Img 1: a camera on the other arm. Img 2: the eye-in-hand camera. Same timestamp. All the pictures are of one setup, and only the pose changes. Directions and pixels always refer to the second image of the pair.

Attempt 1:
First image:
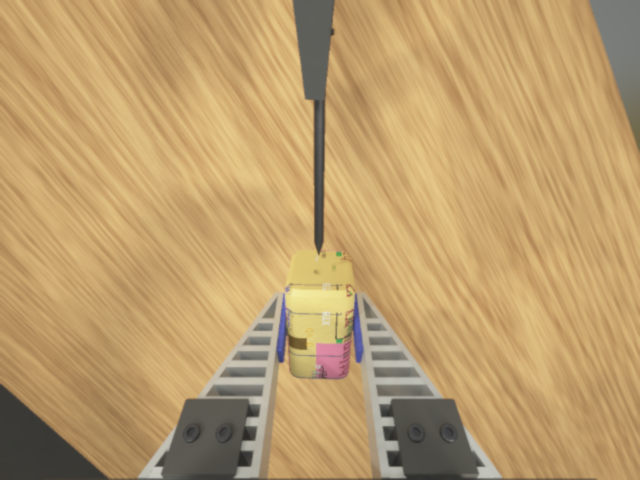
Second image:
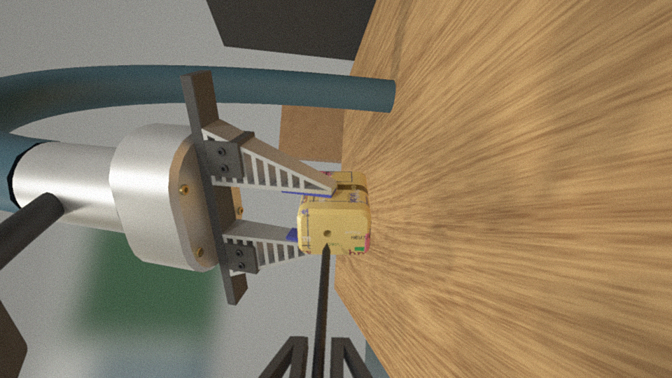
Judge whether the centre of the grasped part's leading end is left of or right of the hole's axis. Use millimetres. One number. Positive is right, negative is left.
0
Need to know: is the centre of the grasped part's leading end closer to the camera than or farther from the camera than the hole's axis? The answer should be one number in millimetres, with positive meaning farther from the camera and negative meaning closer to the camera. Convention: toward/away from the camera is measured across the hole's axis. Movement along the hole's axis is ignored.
0
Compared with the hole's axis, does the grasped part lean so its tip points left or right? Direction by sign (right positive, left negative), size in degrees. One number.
0
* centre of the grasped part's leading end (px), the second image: [326, 243]
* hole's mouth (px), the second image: [327, 233]

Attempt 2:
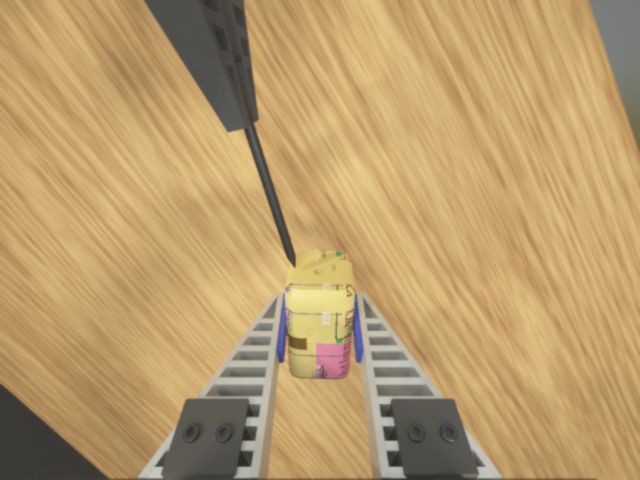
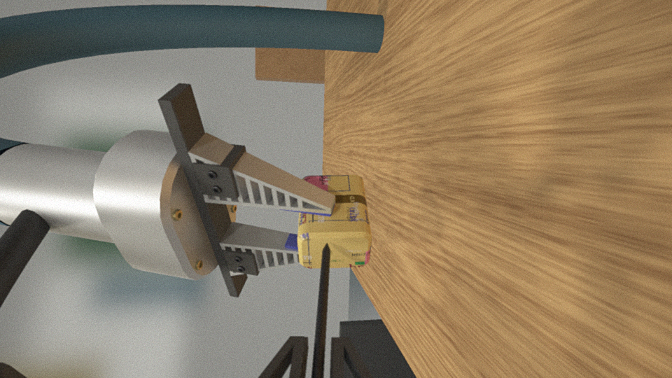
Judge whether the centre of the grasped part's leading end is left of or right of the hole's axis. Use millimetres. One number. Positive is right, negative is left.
-1
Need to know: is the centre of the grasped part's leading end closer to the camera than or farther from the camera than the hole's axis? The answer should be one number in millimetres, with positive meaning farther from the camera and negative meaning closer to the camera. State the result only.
-8
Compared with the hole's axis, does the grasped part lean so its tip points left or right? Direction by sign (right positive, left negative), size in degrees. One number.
3
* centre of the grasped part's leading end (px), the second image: [326, 243]
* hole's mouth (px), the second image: [328, 252]

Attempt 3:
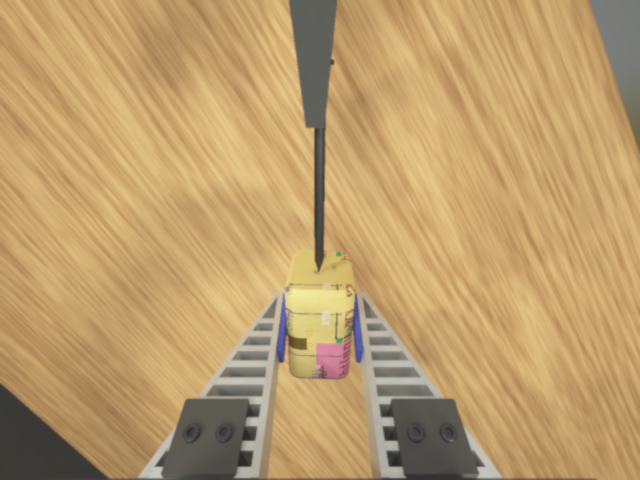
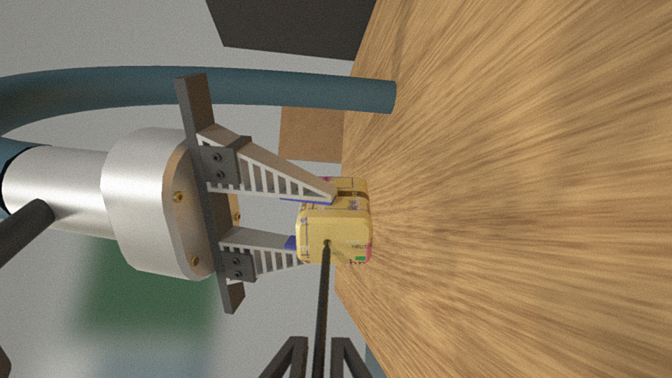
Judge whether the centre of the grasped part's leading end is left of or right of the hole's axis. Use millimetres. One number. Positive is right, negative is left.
0
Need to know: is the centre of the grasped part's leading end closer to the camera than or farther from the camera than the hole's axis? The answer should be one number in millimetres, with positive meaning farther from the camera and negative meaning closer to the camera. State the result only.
0
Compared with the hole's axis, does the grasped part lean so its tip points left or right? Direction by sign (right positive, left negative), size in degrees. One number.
0
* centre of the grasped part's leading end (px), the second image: [327, 243]
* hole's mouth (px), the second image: [327, 242]

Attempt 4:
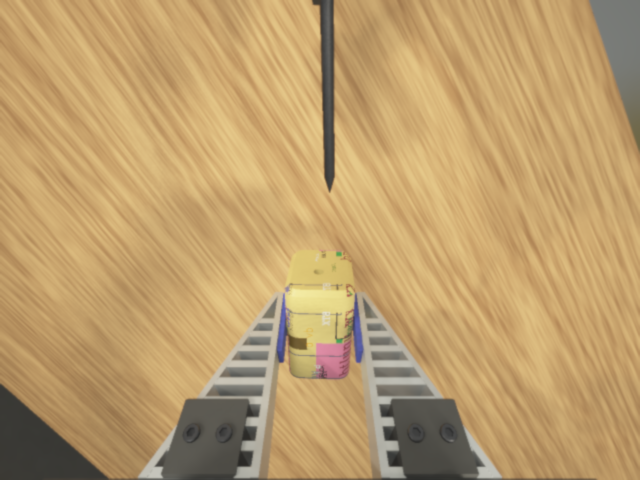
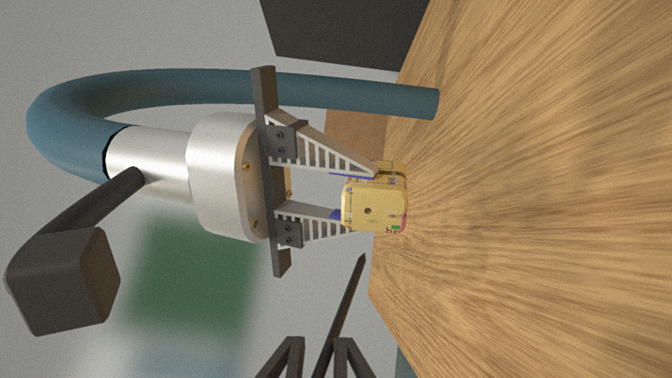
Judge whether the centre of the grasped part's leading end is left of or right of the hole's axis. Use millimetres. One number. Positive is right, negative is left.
1
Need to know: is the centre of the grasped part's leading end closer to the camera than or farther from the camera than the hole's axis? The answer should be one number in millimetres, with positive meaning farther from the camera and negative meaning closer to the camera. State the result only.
3
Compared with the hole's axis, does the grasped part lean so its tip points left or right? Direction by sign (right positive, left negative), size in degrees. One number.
8
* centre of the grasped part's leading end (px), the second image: [364, 253]
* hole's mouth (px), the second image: [367, 211]

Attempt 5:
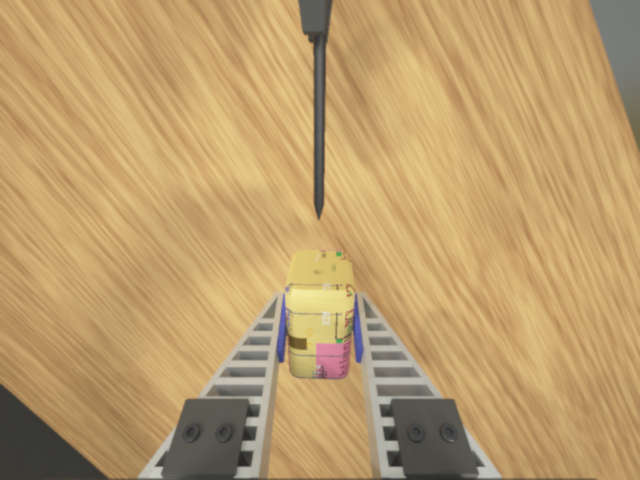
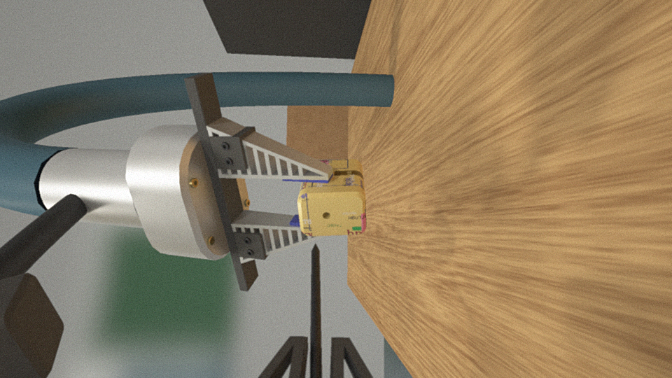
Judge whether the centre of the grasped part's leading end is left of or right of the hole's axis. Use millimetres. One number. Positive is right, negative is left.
-4
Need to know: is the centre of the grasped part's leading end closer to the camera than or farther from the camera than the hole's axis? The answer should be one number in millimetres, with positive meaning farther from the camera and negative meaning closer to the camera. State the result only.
1
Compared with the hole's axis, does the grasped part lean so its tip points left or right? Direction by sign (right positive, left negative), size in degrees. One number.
-4
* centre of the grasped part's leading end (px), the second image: [315, 243]
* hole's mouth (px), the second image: [326, 215]

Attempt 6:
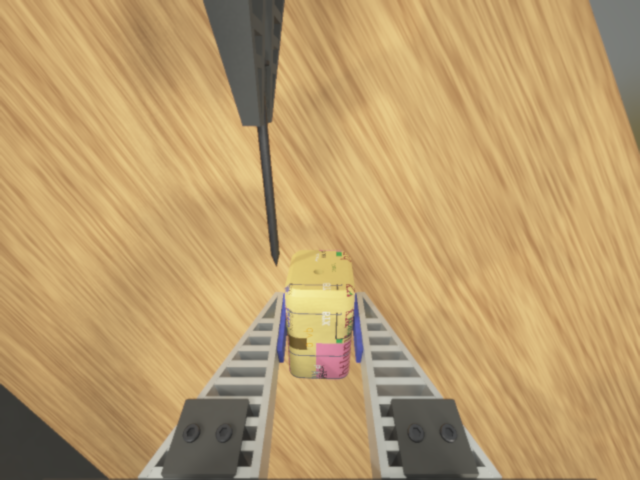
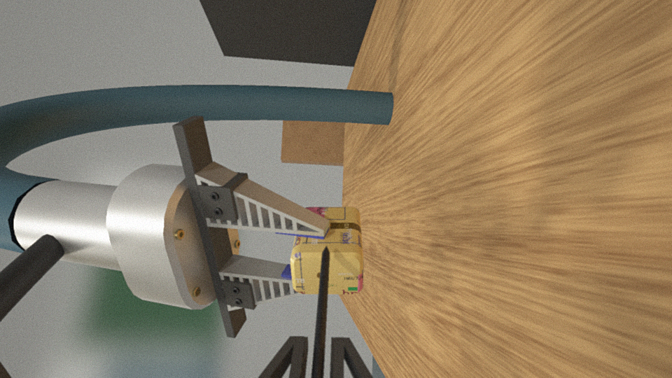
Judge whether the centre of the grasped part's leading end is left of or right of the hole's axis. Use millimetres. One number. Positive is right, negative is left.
1
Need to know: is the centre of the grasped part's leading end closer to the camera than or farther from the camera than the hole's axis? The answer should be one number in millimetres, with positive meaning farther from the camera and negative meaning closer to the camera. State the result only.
-16
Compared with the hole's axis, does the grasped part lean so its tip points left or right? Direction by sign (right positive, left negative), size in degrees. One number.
0
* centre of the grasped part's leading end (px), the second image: [326, 246]
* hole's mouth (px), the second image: [320, 275]
